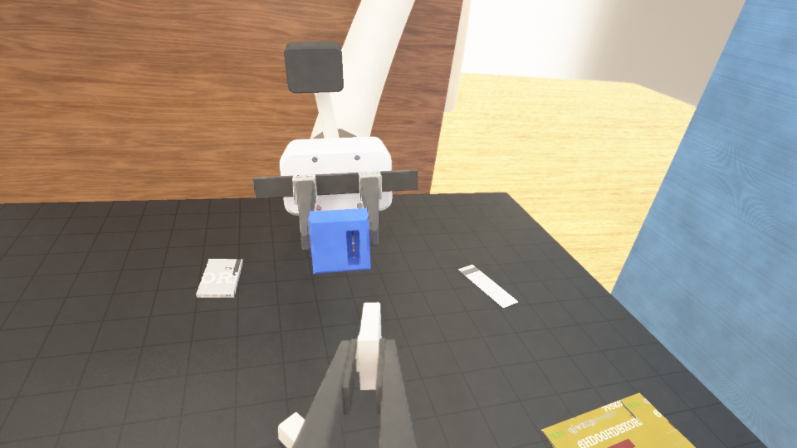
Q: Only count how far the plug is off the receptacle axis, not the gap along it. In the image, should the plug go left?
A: Yes
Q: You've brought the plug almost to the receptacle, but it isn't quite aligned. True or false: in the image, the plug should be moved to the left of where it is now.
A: True
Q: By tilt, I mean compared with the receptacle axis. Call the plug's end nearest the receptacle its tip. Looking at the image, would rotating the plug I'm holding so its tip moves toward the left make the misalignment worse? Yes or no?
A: No
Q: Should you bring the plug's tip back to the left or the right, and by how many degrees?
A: The left, 7°
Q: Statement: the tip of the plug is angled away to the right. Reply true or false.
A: true
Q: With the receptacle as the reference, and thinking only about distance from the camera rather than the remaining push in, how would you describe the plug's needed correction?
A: Closer to the camera
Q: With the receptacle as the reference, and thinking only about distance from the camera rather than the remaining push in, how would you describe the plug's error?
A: Further from the camera than the target
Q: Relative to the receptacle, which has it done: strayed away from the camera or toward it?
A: away
